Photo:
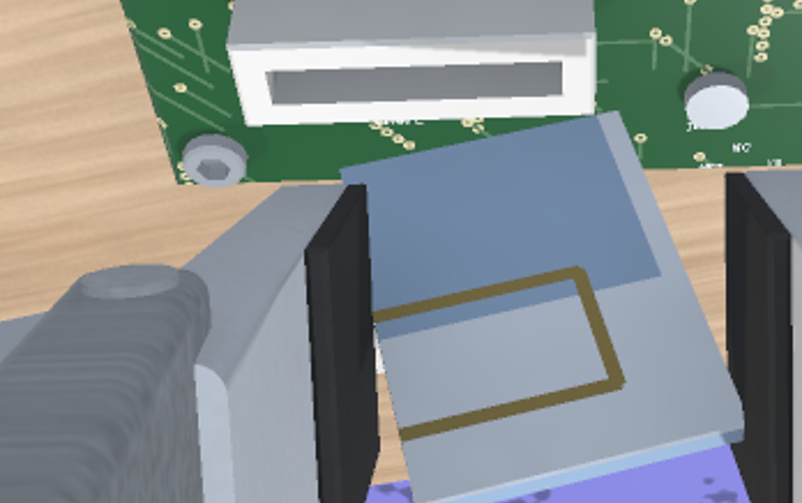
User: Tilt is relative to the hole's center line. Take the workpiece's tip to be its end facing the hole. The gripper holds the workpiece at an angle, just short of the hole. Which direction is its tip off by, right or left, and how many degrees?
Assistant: Left, 14 degrees
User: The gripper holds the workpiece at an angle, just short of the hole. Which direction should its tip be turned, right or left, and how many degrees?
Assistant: Right, 14 degrees
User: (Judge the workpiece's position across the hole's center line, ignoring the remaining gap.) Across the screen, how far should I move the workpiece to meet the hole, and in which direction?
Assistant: 5.8 mm to the left
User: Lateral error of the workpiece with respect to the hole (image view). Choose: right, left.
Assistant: Right
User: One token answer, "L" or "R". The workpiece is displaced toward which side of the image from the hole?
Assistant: R
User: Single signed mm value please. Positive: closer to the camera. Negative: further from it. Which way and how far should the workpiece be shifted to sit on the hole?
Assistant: -1.1
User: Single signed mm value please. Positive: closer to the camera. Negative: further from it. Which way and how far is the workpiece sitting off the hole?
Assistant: 1.1
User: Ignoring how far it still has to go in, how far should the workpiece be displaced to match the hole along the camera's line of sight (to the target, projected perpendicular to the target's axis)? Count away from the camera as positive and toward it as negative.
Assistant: +1.1 mm
